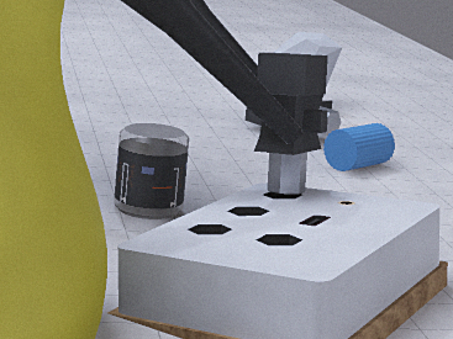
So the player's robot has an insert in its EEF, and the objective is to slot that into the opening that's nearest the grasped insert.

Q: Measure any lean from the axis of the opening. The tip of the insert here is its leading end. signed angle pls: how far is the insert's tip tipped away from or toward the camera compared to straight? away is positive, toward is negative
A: -6°

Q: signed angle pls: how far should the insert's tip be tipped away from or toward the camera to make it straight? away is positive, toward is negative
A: +6°

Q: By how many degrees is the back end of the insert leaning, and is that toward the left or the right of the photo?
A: 3°, toward the right.

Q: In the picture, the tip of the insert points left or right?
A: left

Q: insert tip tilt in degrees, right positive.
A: -3

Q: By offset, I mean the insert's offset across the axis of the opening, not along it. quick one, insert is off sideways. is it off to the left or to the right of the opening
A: to the right

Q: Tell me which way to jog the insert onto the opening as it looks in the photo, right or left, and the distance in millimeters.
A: Left, 1.3 millimeters

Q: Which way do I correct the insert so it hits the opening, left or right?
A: left
